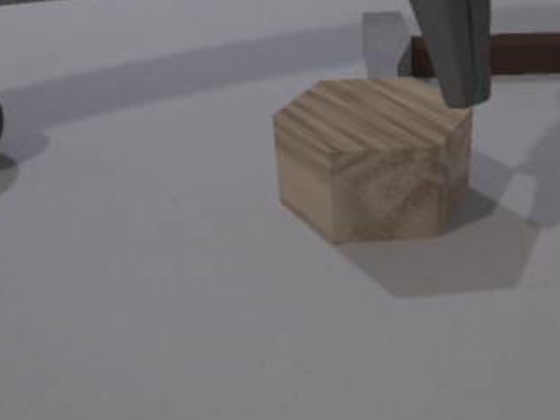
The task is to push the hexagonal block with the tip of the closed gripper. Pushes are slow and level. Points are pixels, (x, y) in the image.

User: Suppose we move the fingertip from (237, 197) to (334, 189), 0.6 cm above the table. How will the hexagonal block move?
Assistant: It slides along with almost no turn.
